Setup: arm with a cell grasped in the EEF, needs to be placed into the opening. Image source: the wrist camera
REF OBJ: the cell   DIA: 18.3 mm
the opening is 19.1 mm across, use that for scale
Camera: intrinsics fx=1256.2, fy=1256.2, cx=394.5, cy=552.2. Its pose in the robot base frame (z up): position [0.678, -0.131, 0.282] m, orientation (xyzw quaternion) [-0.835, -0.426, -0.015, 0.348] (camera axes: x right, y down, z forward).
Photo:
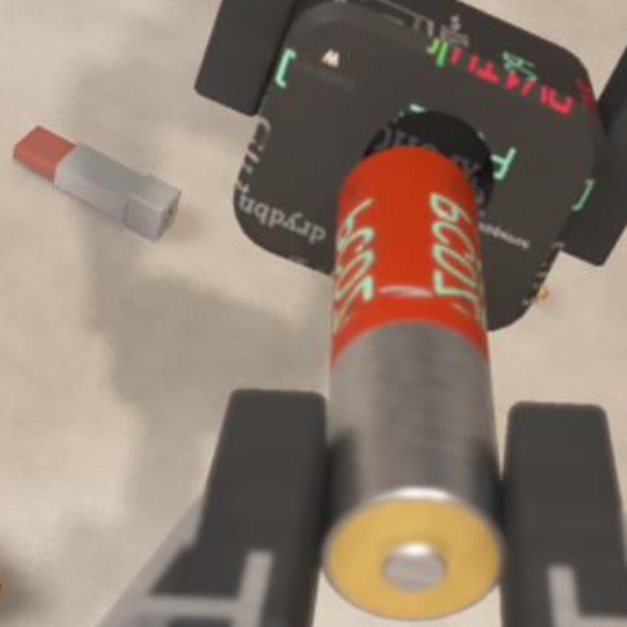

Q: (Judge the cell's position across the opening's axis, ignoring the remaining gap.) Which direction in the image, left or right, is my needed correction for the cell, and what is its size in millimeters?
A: Right, 2.6 mm

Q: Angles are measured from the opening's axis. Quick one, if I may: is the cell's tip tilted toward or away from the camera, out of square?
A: Toward

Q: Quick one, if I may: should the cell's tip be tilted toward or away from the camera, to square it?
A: Away

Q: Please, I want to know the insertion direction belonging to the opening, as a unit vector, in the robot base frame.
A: [-0.63, 0.74, -0.24]

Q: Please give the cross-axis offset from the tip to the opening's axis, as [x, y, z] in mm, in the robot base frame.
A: [1.9, 1.7, 0.4]

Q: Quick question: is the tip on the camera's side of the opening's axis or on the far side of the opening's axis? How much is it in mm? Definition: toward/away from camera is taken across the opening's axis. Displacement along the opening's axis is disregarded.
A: Camera's side, 0.4 mm

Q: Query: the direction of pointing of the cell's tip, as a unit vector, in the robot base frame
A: [-0.71, 0.69, -0.12]
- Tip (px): (406, 208)
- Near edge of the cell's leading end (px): (410, 145)
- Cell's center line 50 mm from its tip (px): (412, 459)
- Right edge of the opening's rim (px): (494, 182)
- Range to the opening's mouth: 18.5 cm
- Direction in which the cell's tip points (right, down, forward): [-0.01, -0.72, 0.69]
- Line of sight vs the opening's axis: 21°
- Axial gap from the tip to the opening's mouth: 12.1 mm
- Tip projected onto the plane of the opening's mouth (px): (409, 174)
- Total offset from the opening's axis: 2.6 mm
